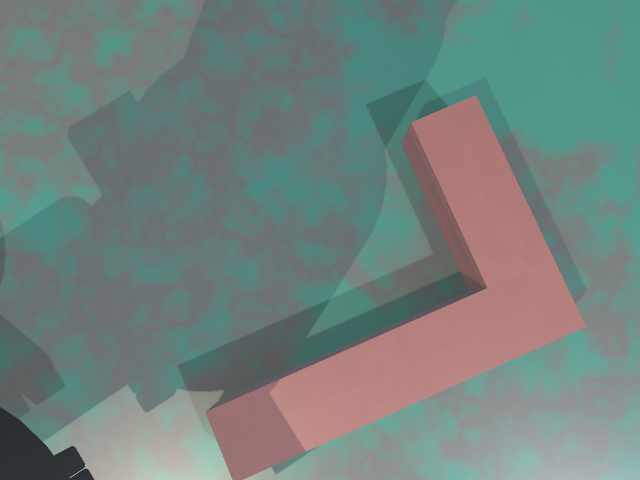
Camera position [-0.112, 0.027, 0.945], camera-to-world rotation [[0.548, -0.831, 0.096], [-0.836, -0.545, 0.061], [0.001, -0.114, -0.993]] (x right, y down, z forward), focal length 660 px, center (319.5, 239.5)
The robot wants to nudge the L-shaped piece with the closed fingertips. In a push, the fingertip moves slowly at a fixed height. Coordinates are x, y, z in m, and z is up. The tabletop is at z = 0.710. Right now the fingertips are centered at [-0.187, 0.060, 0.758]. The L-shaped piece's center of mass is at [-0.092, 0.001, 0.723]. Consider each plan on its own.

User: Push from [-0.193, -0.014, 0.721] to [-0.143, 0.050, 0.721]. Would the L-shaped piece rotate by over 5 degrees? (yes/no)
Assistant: yes

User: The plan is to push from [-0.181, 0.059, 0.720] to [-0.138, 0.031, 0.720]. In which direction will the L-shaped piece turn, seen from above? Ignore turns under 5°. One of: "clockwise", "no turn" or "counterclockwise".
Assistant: no turn

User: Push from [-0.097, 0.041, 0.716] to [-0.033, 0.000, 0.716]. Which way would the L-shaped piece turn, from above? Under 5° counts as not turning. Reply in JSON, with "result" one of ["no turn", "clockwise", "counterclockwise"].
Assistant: {"result": "clockwise"}
